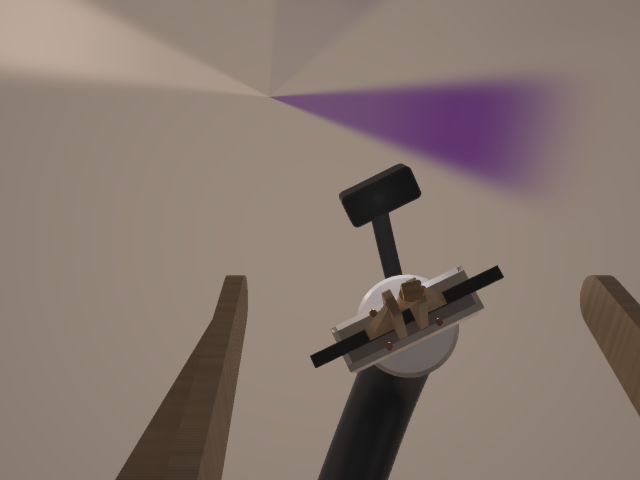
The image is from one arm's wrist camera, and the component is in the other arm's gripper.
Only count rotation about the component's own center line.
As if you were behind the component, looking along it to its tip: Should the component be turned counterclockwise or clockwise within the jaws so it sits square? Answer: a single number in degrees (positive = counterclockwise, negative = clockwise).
-14
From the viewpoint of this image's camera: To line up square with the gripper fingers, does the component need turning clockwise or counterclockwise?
Counterclockwise
